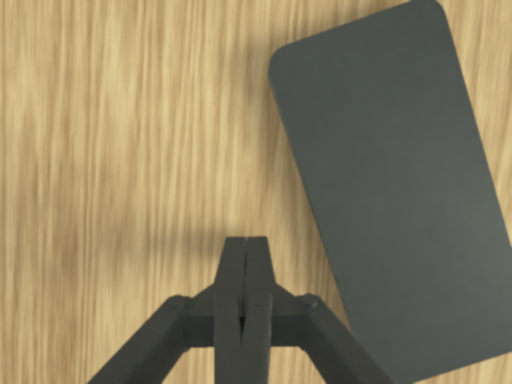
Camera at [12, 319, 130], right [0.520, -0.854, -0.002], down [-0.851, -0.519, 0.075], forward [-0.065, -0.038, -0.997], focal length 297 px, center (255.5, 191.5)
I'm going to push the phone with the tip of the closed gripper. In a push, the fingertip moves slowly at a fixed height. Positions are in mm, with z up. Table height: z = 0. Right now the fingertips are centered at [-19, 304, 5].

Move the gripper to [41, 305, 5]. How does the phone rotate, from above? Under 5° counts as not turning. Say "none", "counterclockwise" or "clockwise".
clockwise

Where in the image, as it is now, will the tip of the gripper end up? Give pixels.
[320, 127]

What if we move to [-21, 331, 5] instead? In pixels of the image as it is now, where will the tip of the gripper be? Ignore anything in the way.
[192, 222]

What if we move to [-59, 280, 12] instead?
[246, 363]
